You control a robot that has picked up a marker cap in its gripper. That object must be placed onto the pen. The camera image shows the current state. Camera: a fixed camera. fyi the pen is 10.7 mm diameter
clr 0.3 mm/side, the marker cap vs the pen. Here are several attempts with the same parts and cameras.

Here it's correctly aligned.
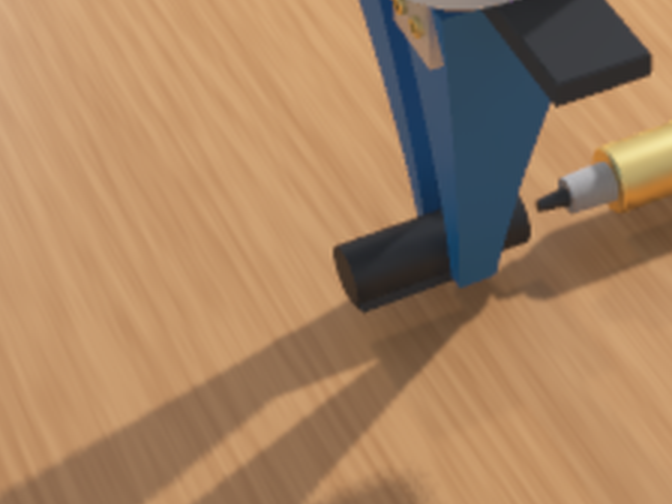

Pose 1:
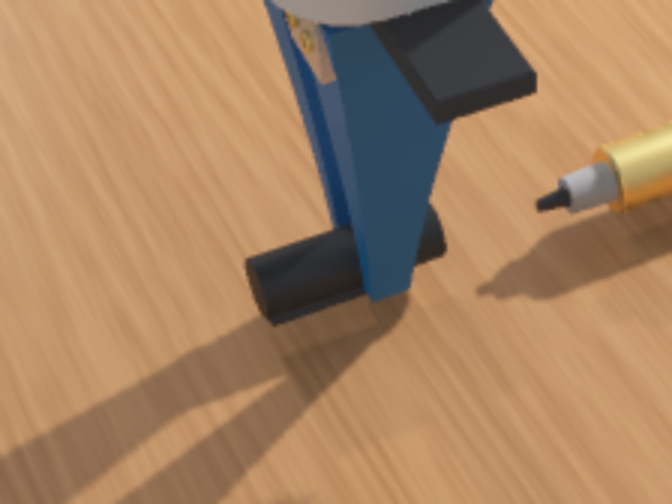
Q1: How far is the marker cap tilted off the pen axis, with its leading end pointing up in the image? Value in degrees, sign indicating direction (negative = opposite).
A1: -0.6
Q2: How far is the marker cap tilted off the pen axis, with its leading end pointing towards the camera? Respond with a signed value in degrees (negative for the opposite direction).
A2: 0.5

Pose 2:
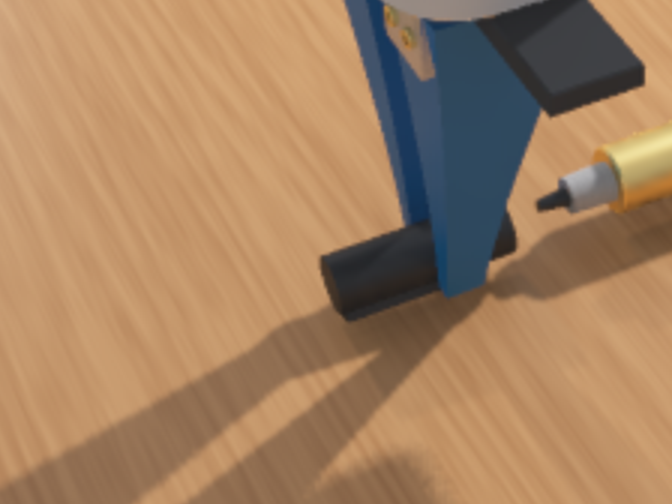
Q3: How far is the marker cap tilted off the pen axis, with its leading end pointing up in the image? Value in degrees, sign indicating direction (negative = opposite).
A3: -0.4
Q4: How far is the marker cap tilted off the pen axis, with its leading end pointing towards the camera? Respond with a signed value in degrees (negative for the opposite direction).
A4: 2.6

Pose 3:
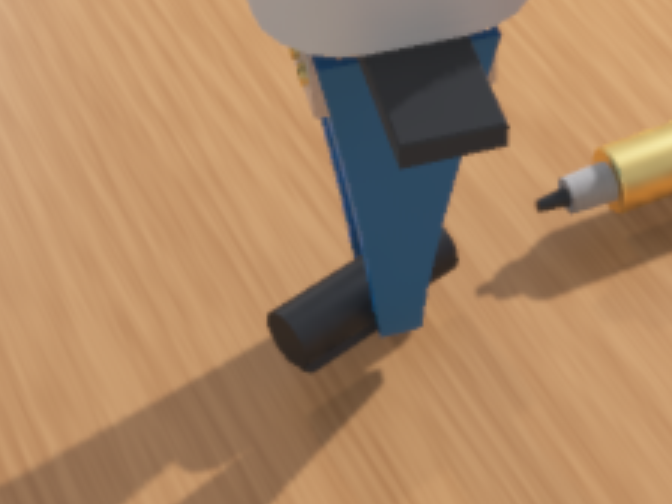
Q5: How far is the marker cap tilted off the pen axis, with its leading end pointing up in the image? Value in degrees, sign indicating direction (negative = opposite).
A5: 11.7
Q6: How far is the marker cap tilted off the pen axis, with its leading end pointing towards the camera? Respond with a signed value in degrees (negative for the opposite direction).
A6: -10.4
